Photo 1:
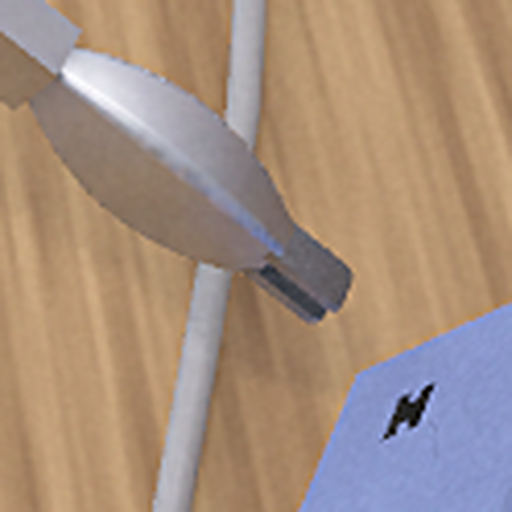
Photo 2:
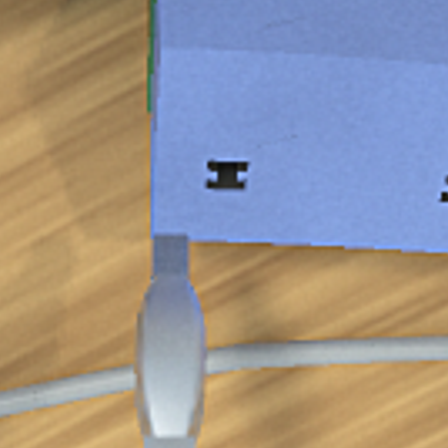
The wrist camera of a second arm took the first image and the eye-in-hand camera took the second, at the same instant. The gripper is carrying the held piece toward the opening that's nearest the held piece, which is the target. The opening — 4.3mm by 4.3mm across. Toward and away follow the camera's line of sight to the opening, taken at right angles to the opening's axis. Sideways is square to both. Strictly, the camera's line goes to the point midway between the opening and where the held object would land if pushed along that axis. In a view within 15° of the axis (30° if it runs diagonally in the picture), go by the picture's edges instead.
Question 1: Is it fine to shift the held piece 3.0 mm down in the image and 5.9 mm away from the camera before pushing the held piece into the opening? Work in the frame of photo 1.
No. That move goes the wrong way. Roll the held piece 2° clockwise, as seen from its back end. Move the held piece 3.0 mm down in the image and 5.9 mm toward the camera. Then push it straight in.
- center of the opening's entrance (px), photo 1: [408, 411]
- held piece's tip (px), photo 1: [335, 300]
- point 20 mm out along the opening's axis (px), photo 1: [205, 245]
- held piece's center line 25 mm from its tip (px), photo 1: [63, 84]
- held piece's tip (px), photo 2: [170, 243]
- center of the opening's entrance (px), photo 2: [227, 175]
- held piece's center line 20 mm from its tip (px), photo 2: [170, 398]
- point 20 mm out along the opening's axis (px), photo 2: [233, 315]
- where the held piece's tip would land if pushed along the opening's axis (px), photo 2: [169, 192]
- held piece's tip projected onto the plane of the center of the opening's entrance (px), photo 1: [410, 363]
